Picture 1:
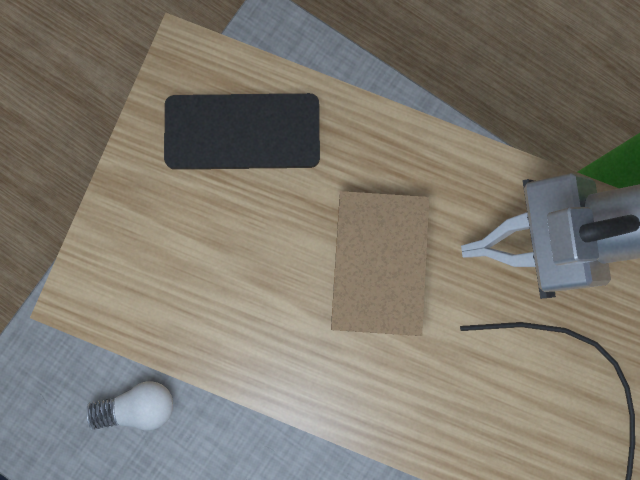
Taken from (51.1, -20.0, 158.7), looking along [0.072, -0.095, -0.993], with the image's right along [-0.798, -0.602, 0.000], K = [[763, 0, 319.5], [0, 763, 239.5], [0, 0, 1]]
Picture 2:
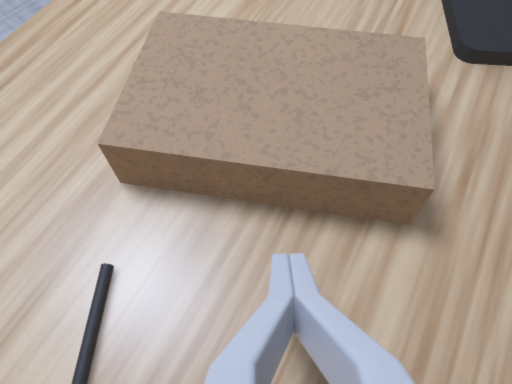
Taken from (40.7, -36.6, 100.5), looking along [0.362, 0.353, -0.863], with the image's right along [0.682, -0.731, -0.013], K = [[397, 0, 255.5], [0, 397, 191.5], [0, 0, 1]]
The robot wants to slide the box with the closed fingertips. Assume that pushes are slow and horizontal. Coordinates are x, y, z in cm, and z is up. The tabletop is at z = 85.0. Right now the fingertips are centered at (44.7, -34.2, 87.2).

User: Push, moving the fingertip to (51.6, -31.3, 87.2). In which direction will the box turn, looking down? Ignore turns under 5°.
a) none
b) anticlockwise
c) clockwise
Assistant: b

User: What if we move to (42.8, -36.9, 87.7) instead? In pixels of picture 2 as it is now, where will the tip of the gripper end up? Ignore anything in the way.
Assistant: (317, 373)

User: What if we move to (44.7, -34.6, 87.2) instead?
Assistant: (296, 280)

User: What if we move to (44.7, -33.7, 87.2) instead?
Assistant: (277, 263)

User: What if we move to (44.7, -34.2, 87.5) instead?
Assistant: (287, 268)
